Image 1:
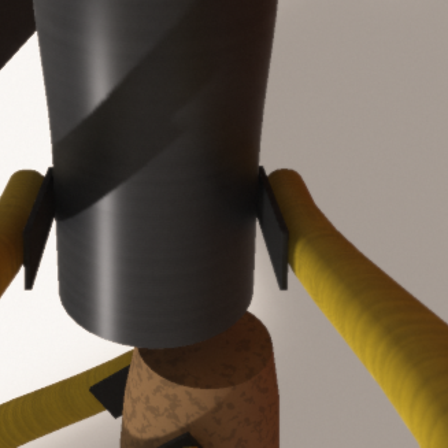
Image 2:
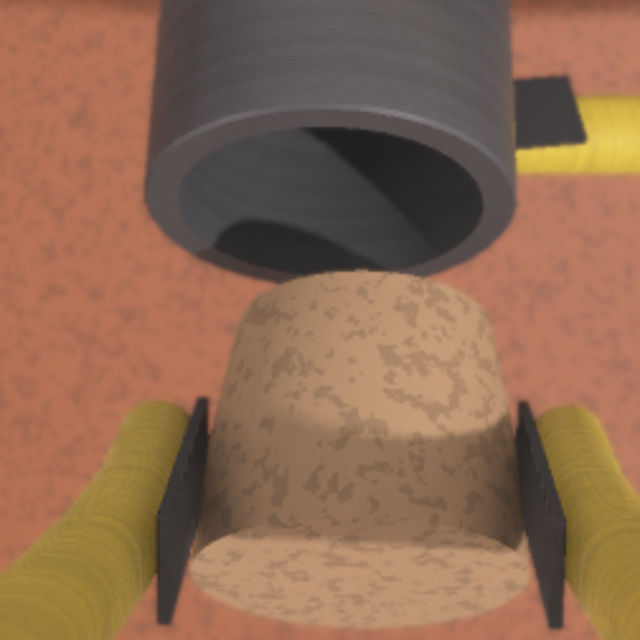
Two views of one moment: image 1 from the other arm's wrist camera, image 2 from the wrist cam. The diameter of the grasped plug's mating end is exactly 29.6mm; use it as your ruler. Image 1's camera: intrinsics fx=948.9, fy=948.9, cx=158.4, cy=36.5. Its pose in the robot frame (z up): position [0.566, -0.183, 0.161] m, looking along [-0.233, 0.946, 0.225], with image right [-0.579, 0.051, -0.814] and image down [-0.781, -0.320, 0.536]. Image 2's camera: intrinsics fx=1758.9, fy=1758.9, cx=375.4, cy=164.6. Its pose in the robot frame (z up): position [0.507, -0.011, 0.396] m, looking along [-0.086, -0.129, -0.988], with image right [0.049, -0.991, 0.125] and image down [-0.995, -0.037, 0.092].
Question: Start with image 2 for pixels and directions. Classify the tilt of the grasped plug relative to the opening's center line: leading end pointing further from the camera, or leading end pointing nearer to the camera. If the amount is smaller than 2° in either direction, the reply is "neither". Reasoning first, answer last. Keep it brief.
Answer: If it were straight, the grasped plug would be seen about 65° from end-on
It's seen about 64° from end-on
Its rear end leans 65 - 64 = 1° nearer to the camera, so its leading end points further from the camera
Answer: neither

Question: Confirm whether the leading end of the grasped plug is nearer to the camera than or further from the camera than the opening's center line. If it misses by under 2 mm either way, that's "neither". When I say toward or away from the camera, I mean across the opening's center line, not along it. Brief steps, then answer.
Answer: Image 2: leading end at (364, 331), opening at (330, 207)
Image 1: leading end at (204, 340), opening at (155, 285)
Let g be the gap along the axis, d the offset away from image 2's camera, and s the offset to the right in image 2
s ≈ 3.6 mm
In image 2 it looks 12.3 mm out along the axis: 0.87 g + 0.49 d - 0.01 s = 12.3
In image 1 it looks 9.0 mm across the axis (right is positive): 0.99 d - 0.16 s = 9.0
Solving: g = 8.7 mm, d = 9.7 mm
Answer: Further
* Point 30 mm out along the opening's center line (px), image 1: (156, 411)
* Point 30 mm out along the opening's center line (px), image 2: (322, 501)
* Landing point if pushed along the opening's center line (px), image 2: (366, 254)
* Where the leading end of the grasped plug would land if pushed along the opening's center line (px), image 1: (205, 302)

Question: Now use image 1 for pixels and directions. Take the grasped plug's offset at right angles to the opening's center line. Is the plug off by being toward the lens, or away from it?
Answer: Toward the lens, 4.9 mm.

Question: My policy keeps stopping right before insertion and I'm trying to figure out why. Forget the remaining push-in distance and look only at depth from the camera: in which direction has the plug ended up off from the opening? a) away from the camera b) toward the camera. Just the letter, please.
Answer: b
